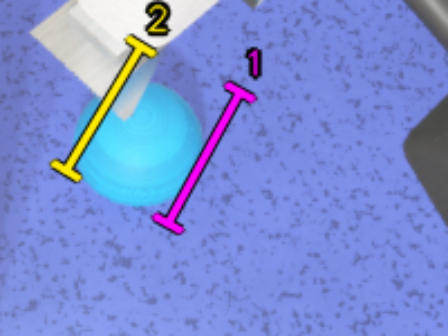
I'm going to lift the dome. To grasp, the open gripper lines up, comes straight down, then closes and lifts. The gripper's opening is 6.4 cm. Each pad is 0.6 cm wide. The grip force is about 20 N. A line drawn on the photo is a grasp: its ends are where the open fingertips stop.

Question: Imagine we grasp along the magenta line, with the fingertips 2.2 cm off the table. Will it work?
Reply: No.
